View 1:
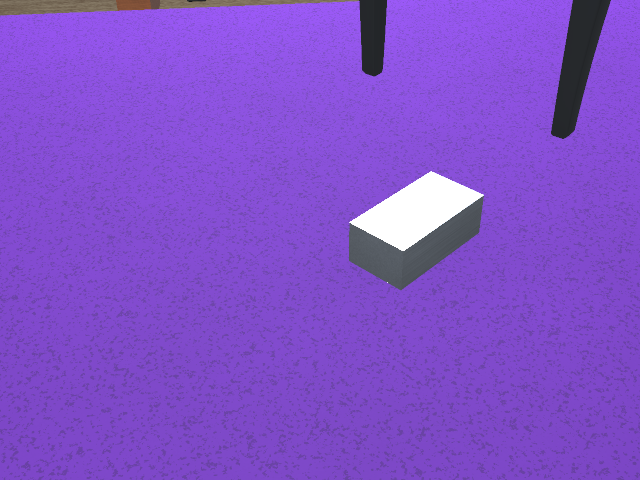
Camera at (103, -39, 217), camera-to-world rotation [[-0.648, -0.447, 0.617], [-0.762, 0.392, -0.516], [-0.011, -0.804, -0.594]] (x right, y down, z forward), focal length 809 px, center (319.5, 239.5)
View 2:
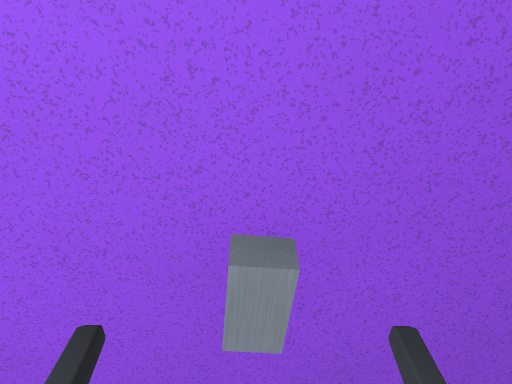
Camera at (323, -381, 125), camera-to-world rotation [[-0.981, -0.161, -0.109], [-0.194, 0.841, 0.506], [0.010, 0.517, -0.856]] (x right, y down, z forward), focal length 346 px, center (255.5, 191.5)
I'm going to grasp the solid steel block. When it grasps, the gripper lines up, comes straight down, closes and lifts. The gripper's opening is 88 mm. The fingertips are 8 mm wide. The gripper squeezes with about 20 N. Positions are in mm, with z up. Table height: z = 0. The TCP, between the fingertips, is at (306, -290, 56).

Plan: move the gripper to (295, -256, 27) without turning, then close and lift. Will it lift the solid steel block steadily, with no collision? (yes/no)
no

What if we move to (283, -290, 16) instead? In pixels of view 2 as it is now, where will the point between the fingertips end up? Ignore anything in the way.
(304, 254)

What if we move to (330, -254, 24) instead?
(179, 314)
